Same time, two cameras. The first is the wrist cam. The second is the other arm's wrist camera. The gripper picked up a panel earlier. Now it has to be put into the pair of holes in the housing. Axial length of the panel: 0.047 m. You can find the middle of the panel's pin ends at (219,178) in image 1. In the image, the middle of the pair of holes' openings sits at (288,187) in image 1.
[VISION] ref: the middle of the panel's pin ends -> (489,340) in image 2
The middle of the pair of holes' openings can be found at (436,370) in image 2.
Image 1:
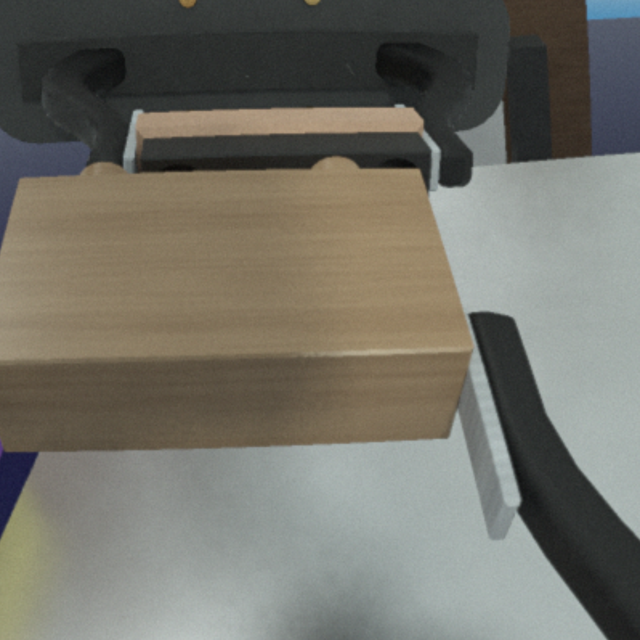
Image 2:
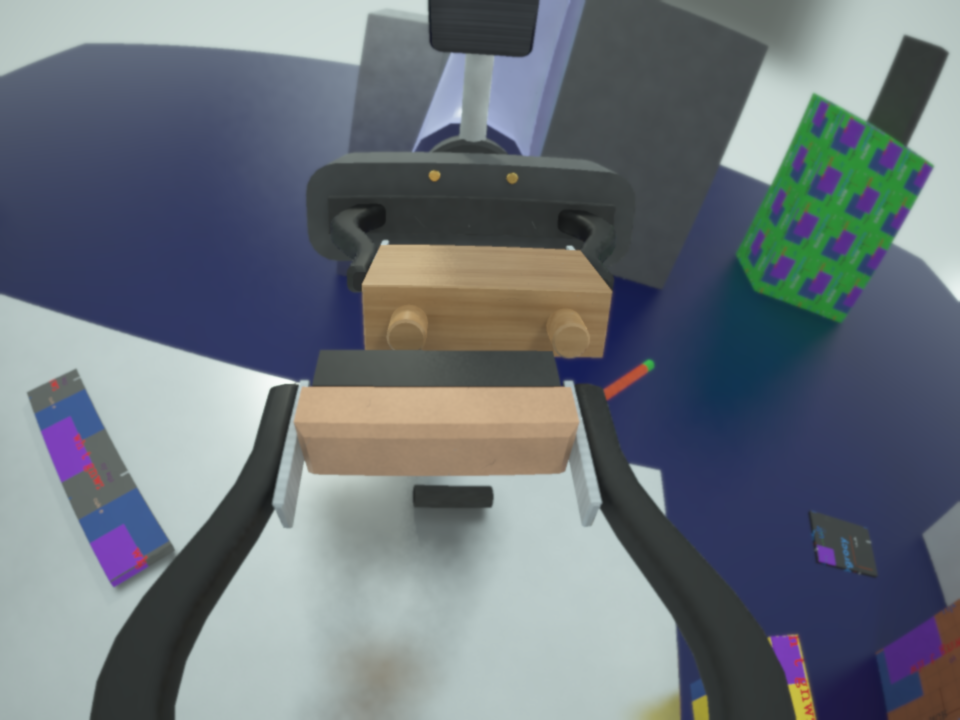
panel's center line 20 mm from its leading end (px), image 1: (221,260)
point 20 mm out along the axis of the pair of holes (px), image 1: (302,235)
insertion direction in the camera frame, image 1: [-0.10, -0.49, 0.87]
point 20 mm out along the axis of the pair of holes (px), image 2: (436,314)
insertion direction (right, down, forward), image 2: [0.06, 0.67, -0.74]
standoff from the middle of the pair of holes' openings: 6 mm
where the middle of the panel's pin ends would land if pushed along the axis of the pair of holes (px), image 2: (491,356)
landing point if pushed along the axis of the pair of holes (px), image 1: (218,167)
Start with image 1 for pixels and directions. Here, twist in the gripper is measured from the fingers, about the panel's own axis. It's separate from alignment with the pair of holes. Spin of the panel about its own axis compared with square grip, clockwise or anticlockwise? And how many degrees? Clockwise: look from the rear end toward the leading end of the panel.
0.0°
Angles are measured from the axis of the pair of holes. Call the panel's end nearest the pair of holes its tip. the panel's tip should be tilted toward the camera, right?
no
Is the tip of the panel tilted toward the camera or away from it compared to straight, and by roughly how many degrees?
Toward the camera, 15.0°
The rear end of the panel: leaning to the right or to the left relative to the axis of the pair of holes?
left
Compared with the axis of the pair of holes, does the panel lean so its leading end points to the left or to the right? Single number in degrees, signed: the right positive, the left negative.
4.1
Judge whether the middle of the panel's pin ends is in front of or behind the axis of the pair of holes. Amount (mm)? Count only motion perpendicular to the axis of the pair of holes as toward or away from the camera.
6 mm in front
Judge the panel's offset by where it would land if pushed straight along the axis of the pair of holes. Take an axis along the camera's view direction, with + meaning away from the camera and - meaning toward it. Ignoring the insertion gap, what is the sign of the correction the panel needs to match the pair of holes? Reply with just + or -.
+
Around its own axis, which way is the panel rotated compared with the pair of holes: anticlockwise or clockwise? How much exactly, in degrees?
0.0°
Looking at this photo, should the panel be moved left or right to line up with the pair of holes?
It should be moved right.
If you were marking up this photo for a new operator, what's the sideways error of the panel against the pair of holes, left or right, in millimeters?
Left, 11 mm
